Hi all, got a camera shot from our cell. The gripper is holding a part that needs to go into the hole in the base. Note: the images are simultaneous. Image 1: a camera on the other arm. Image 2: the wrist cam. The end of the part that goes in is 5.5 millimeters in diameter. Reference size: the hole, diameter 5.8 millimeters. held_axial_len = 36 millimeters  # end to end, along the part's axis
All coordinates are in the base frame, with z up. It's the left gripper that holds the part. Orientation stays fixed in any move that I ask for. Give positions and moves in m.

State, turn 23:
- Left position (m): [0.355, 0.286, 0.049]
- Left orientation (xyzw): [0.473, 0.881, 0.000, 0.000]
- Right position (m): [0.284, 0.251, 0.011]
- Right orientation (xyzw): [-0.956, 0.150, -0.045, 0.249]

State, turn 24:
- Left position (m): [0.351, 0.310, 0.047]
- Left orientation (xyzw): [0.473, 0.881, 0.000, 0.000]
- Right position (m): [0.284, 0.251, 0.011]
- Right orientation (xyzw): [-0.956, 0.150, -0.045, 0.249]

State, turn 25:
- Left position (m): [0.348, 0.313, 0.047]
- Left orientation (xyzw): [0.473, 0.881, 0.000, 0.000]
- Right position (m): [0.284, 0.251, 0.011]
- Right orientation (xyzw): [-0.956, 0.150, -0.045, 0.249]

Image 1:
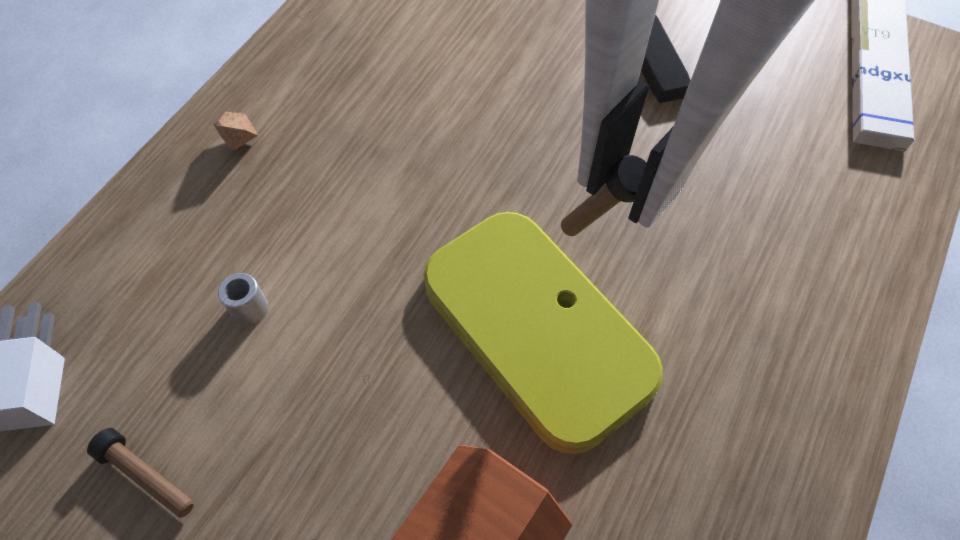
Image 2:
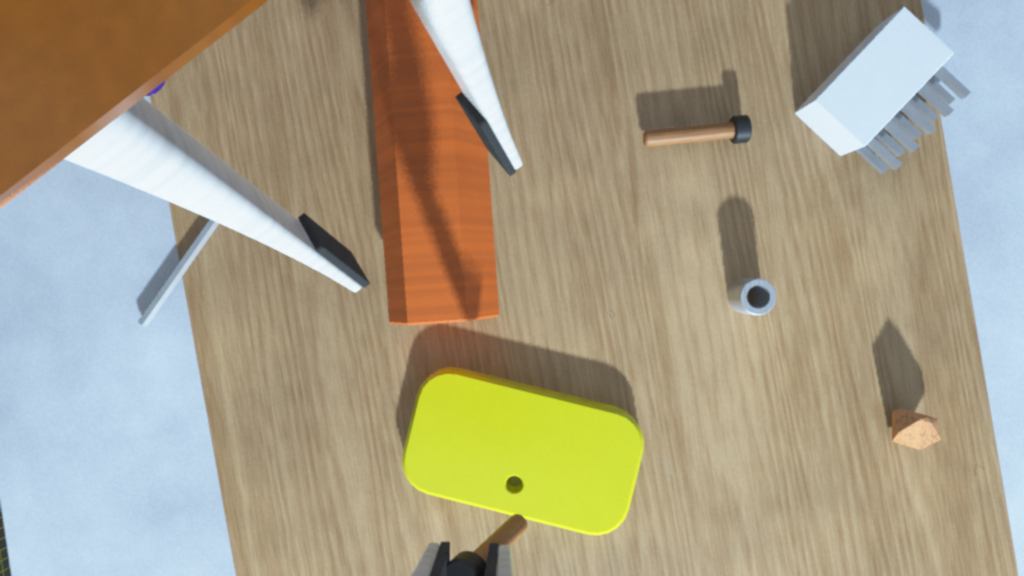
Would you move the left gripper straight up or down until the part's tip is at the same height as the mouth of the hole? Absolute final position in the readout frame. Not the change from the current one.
[0.348, 0.313, 0.002]
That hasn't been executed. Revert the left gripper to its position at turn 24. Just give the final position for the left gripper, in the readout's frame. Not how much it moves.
[0.351, 0.310, 0.047]
